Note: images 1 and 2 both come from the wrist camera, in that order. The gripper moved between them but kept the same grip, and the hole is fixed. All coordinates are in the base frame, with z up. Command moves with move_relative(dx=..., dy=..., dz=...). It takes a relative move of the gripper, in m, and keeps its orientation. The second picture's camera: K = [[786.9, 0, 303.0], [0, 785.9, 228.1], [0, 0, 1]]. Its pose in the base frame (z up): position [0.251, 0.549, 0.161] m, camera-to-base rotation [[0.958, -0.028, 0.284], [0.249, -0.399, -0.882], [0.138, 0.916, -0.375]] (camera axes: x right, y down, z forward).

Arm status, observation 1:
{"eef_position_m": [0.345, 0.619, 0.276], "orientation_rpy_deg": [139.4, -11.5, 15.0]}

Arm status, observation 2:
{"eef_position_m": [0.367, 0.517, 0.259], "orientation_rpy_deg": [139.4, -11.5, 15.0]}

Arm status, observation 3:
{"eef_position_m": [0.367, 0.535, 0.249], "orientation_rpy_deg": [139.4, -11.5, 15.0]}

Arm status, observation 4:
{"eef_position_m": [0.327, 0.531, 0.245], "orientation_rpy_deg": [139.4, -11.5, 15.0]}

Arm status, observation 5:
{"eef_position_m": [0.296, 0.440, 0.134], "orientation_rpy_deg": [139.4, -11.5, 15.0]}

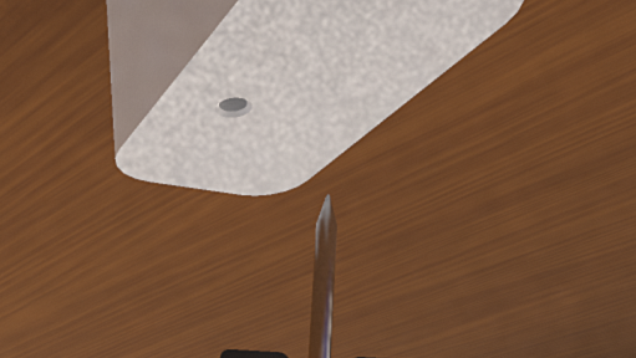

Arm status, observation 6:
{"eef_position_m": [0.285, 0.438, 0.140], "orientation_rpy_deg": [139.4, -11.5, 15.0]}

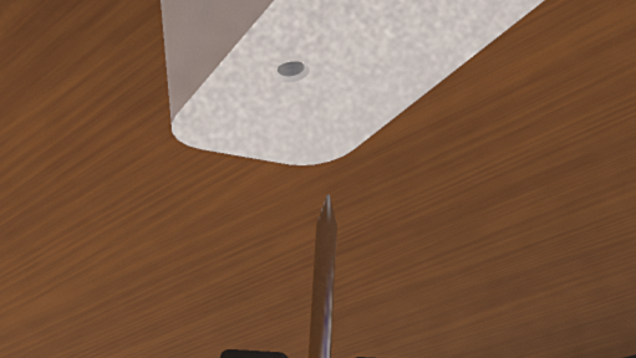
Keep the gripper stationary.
move_relative(dx=0.000, dy=0.000, dz=0.000)

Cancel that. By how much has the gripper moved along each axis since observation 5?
[-0.011, -0.002, 0.006]

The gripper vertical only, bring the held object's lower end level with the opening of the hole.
move_relative(dx=0.000, dy=0.000, dz=-0.023)

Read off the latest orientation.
[139.4, -11.5, 15.0]
